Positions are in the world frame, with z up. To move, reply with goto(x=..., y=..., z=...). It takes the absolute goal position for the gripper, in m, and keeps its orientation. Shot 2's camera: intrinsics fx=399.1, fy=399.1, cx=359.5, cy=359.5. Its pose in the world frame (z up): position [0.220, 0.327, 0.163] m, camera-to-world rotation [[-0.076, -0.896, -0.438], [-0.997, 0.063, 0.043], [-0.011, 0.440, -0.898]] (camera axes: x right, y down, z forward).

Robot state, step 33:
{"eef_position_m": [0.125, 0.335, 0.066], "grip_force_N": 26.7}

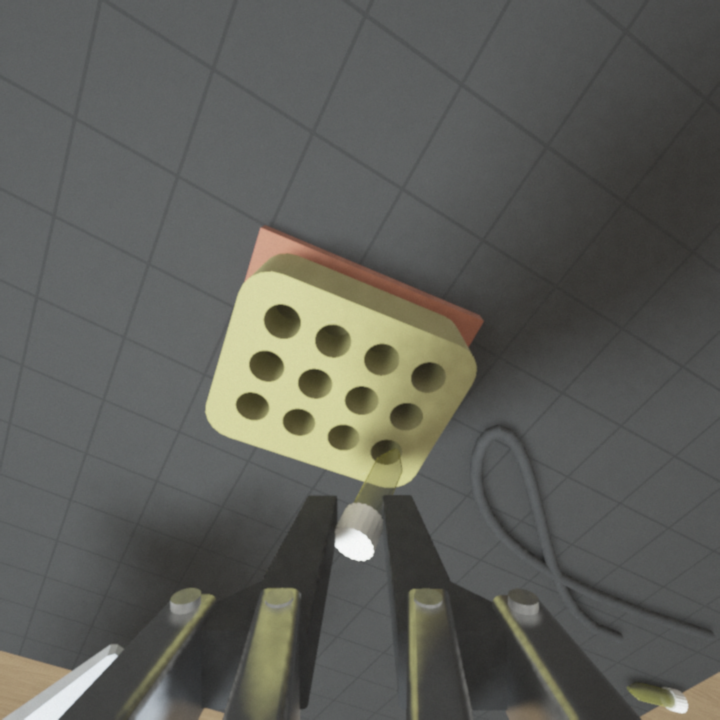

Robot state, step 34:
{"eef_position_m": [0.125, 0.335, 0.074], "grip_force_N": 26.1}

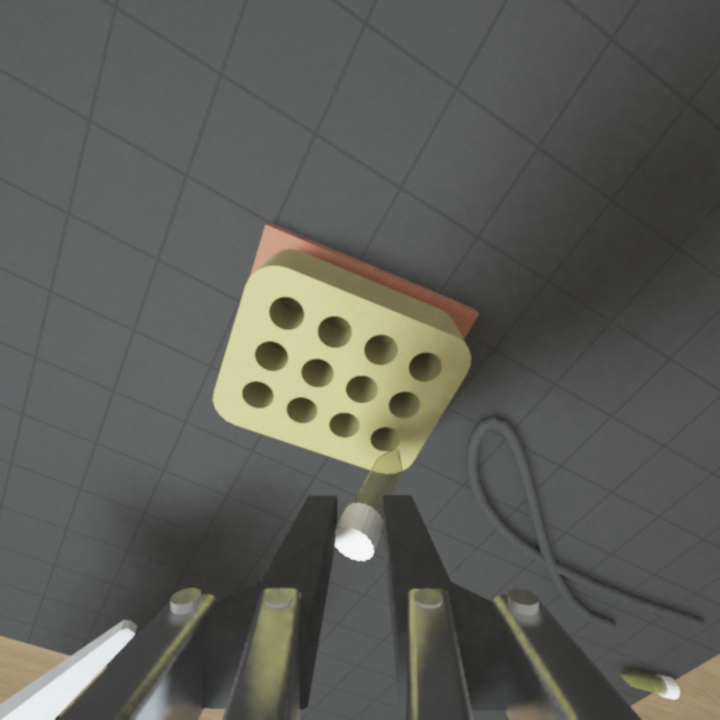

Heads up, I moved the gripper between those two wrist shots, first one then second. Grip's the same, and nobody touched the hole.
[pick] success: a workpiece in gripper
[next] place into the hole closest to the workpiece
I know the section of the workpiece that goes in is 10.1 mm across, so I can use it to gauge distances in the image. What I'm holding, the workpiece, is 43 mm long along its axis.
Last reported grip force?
26.1 N

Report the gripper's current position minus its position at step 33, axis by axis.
[0.000, 0.000, 0.008]

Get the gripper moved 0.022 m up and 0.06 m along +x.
goto(x=0.185, y=0.335, z=0.096)
